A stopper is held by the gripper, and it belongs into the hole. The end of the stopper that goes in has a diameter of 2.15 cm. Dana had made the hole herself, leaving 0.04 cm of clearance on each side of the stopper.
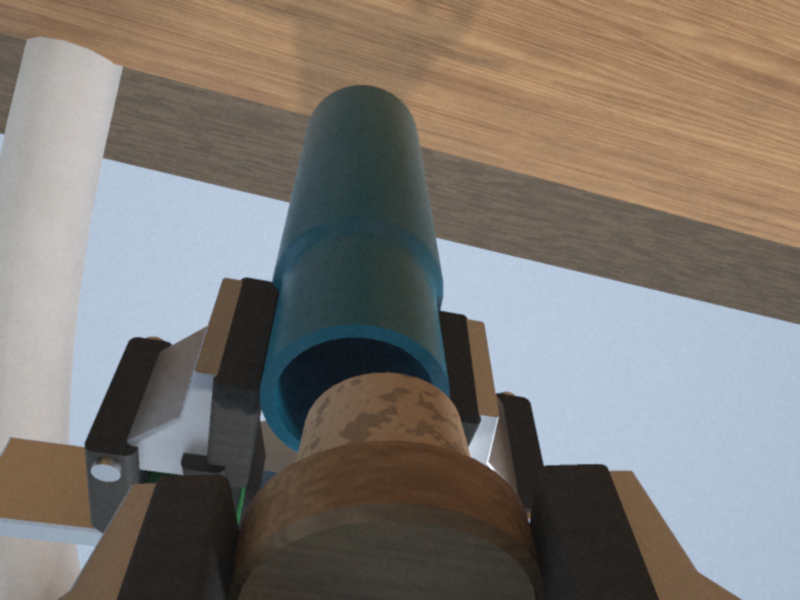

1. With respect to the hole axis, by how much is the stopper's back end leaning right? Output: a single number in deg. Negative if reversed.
0
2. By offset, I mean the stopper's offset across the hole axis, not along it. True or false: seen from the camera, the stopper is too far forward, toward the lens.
True
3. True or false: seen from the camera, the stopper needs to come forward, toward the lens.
False
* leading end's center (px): (383, 433)
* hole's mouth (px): (355, 401)
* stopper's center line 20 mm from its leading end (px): (386, 575)
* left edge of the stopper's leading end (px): (304, 433)
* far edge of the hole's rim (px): (356, 457)
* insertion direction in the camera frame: [-0.03, -0.55, 0.83]
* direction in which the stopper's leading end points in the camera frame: [-0.03, -0.55, 0.83]
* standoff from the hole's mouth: 9 mm
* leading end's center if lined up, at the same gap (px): (354, 451)
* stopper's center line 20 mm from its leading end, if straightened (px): (386, 575)
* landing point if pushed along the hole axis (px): (381, 384)
